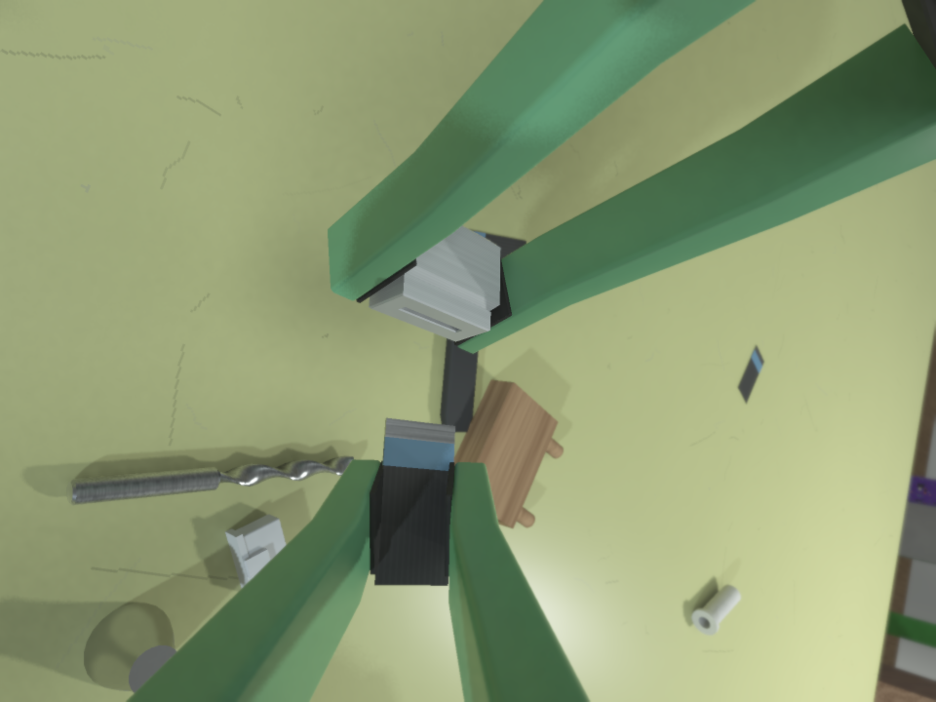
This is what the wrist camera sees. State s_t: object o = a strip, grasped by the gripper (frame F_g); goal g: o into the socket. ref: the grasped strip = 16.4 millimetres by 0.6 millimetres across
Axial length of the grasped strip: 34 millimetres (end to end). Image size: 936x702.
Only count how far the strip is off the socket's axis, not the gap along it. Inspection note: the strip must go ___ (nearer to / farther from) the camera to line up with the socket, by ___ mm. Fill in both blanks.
Nearer to, 1.9 mm

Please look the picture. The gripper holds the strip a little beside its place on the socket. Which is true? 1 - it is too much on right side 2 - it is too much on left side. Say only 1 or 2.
2

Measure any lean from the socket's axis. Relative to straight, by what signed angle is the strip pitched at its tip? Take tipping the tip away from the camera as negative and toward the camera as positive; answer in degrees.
+5.1°
